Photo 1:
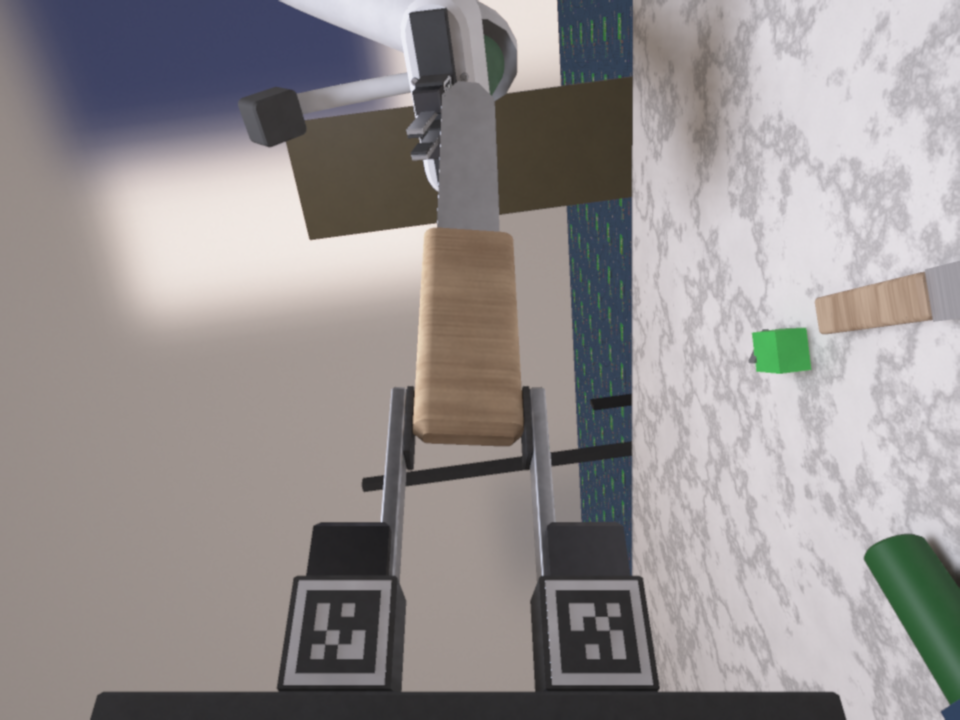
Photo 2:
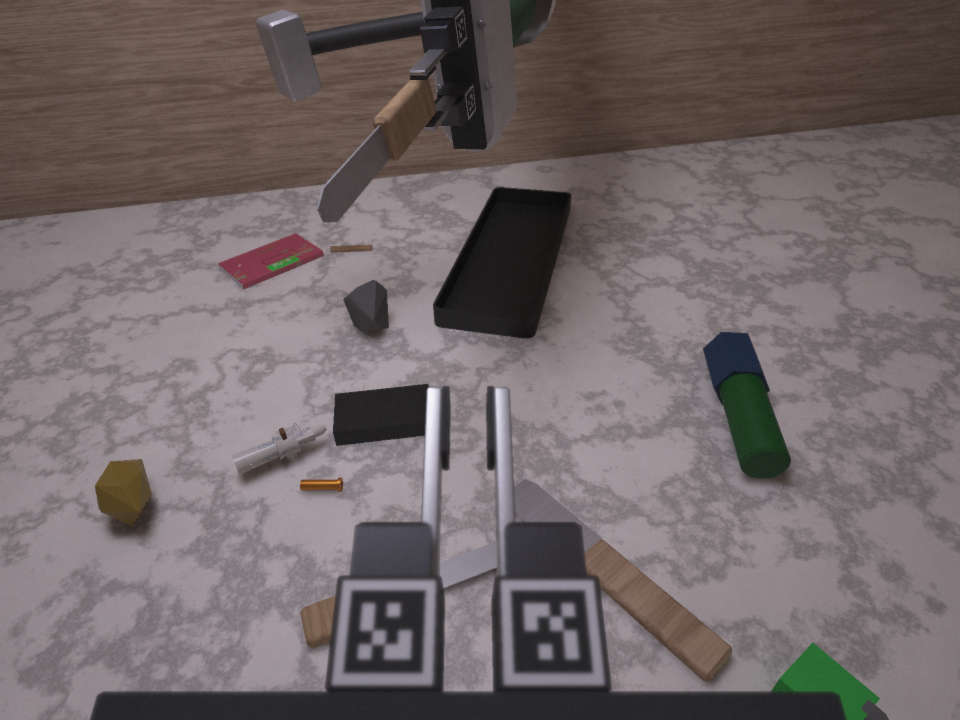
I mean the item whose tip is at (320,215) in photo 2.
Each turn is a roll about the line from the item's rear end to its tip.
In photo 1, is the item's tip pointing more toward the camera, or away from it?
Away

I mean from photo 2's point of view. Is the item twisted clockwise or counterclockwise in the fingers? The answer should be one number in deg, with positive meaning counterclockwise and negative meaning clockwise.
5

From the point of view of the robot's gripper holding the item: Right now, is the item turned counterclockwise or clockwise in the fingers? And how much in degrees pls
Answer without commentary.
Clockwise, 5°

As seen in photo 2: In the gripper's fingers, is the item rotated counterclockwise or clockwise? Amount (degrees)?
Counterclockwise, 5°
